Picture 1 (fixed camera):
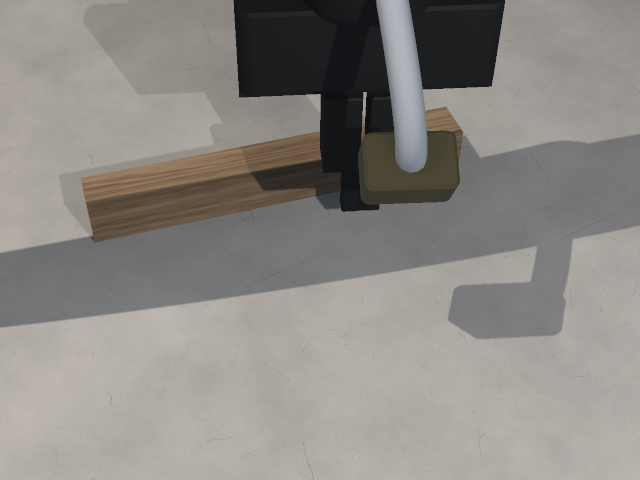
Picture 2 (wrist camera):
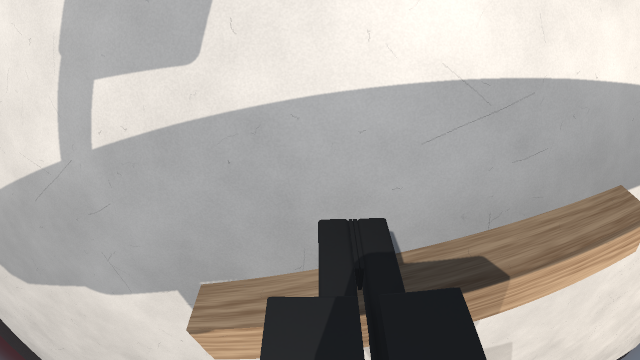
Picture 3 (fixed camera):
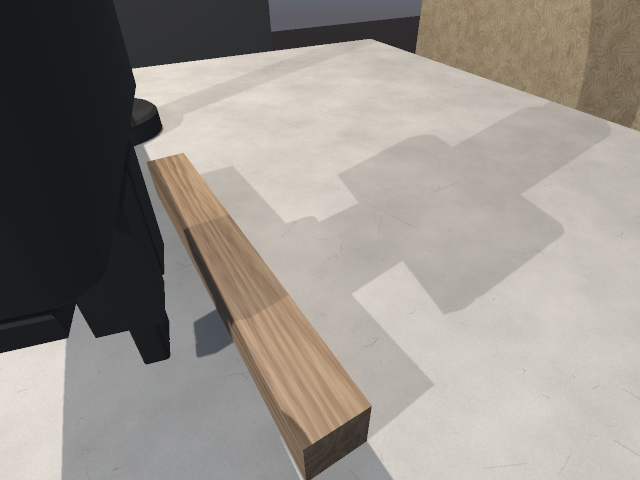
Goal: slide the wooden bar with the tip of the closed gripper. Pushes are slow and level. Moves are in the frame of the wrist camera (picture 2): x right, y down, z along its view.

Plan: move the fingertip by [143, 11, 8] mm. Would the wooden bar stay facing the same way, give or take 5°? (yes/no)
no
